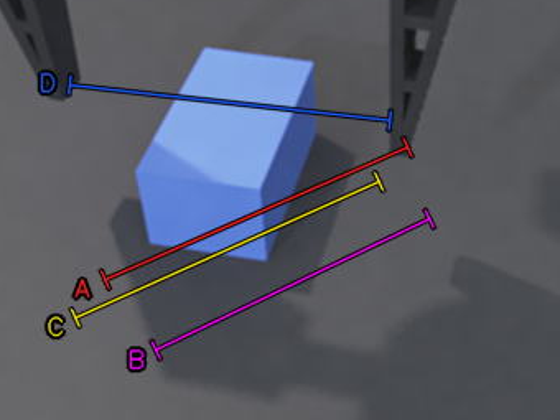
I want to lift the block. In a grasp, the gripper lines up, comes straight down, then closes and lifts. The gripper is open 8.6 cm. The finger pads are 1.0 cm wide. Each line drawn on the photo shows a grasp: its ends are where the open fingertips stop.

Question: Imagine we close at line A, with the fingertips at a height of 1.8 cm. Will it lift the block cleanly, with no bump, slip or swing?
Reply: No
